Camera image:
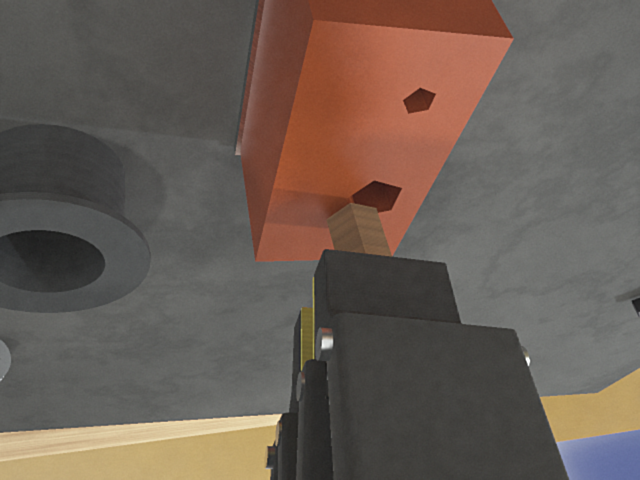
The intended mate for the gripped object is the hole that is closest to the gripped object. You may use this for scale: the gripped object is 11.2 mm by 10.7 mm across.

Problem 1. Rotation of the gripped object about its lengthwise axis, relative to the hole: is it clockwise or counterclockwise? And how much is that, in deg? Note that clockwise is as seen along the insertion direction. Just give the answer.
Counterclockwise, 1°
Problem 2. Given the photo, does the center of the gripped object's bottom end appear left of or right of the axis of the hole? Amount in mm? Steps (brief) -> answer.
Leading end at (351, 218), hole at (374, 199)
Gap along the axis ≈ 1.3 mm
Pushed straight in, it lands at (350, 214)
Its miss has a component of 26.9 px left
Scale that way ≈ 4.57 px/mm
Offset = 26.9 / 4.57 = 5.9 mm
Answer: Left, 5.9 mm
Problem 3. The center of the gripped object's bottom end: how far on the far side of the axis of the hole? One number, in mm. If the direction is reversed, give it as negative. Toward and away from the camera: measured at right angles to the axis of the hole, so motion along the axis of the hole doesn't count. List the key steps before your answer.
Leading end at (351, 218), hole at (374, 199)
Gap along the axis ≈ 1.3 mm
Pushed straight in, it lands at (350, 214)
Its miss has a component of 7.8 px away from the camera
Scale that way ≈ 2.68 px/mm
Offset = 7.8 / 2.68 = 2.9 mm
Answer: 2.9
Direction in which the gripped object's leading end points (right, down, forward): [-0.21, -0.81, 0.54]
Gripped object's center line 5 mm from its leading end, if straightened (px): (356, 236)
